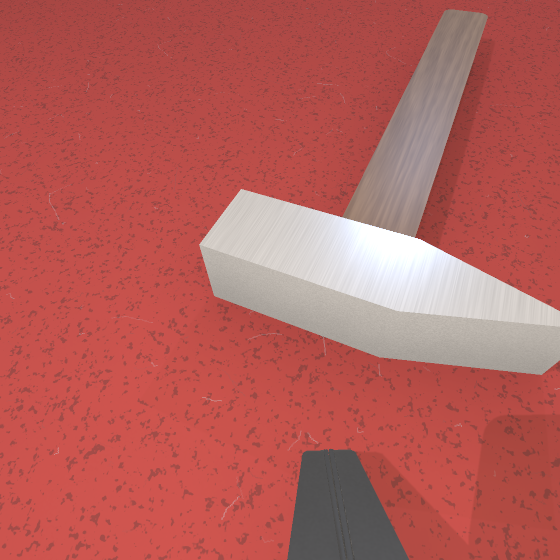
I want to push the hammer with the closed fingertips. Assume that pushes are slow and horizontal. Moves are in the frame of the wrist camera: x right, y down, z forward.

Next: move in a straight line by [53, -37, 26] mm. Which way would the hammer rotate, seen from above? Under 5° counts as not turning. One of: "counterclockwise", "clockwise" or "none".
counterclockwise
